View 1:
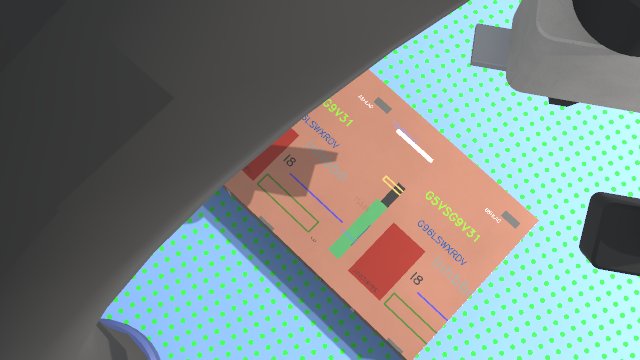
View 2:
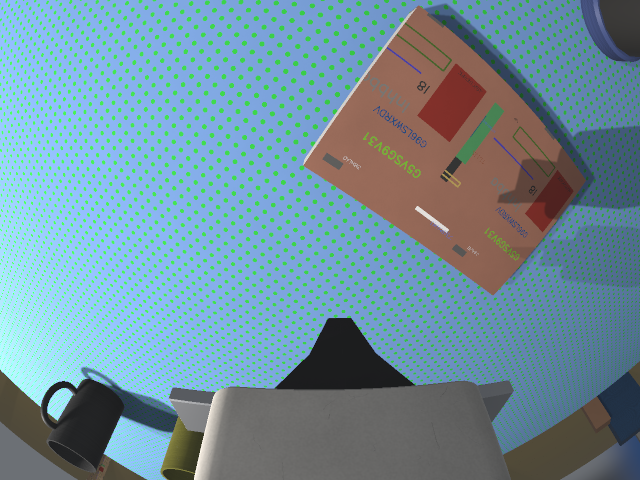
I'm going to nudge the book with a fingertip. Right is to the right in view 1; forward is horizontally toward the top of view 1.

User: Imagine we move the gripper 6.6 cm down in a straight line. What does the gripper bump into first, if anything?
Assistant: Nothing
